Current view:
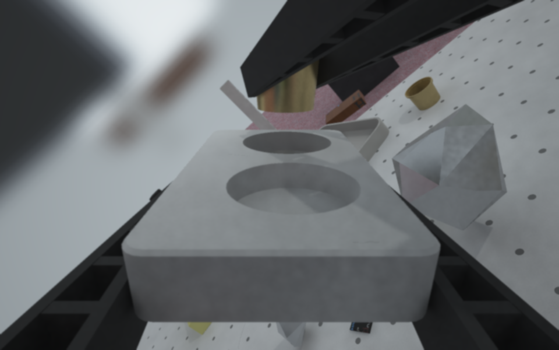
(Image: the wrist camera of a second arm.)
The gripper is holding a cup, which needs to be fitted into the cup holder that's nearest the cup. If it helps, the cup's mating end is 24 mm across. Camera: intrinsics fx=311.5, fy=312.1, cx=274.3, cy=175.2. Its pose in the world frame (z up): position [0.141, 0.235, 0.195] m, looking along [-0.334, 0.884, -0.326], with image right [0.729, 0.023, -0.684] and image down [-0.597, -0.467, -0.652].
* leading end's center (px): (285, 108)
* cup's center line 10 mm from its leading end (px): (285, 83)
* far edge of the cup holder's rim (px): (286, 131)
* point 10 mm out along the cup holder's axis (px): (287, 116)
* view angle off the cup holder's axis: 76°
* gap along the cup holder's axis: 12 mm
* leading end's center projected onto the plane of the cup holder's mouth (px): (285, 135)
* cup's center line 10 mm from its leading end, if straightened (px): (285, 83)
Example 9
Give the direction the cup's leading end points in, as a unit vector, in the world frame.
[-0.68, -0.13, -0.72]
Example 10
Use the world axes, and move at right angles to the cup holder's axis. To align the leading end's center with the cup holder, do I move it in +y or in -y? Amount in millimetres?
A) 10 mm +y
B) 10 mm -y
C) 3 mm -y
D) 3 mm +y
B
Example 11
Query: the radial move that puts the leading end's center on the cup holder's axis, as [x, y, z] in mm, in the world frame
[1.3, -10.3, 0.5]
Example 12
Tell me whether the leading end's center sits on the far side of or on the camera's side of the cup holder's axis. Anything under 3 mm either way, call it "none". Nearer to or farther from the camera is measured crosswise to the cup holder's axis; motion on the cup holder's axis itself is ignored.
far side
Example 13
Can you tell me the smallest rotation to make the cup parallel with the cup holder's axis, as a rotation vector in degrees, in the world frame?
[0, 0, 0]
